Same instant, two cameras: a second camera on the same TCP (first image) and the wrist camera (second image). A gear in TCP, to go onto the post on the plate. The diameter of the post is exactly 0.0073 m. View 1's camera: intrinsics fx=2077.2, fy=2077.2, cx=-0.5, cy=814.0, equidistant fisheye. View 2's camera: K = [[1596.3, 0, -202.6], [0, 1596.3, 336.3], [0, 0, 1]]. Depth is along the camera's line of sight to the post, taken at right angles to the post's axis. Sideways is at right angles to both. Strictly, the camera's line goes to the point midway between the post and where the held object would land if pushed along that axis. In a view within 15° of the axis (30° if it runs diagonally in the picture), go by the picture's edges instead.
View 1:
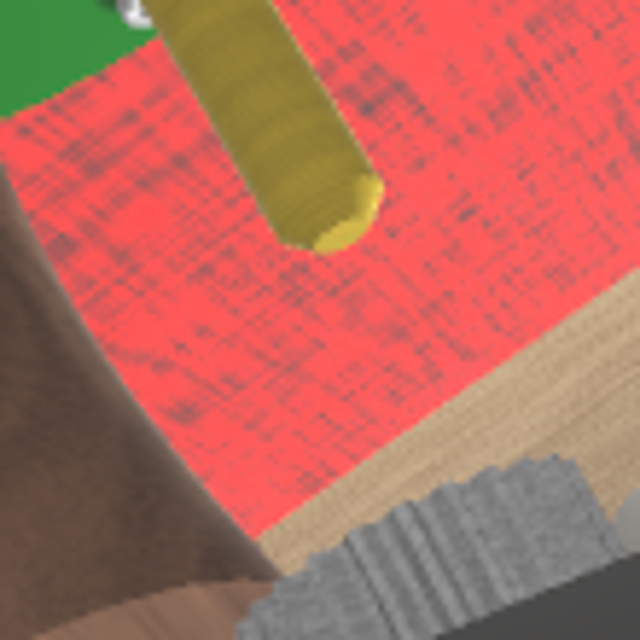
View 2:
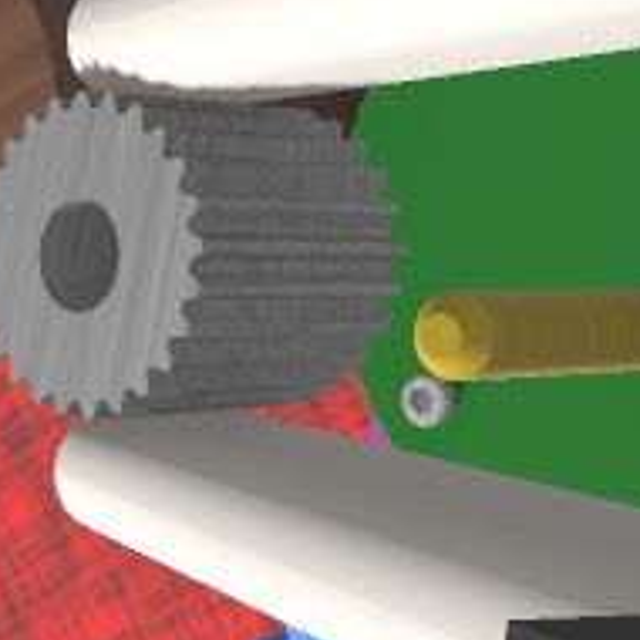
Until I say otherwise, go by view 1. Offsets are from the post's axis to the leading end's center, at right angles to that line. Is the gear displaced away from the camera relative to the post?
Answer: No
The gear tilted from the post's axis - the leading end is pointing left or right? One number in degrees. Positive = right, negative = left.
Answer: 0
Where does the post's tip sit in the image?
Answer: (343, 235)
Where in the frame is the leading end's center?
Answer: (407, 556)
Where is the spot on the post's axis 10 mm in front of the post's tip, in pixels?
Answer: (421, 373)
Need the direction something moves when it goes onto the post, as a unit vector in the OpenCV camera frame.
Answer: [-0.41, -0.89, 0.21]
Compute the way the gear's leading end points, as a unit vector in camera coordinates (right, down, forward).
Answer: [-0.41, -0.89, 0.21]
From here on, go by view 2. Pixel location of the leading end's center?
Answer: (276, 257)
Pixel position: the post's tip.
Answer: (439, 336)
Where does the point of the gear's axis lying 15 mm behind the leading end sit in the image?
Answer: (129, 255)
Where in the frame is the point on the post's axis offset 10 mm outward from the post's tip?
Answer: (360, 339)
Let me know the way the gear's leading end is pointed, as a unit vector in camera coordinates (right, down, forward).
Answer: [0.83, -0.02, 0.55]
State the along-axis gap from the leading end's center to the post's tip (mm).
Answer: 20 mm
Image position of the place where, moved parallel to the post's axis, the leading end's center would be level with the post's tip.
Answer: (441, 259)
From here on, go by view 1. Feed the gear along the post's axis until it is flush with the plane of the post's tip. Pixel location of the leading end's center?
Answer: (251, 267)
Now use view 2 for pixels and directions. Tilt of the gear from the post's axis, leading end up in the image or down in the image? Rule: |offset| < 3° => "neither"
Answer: neither
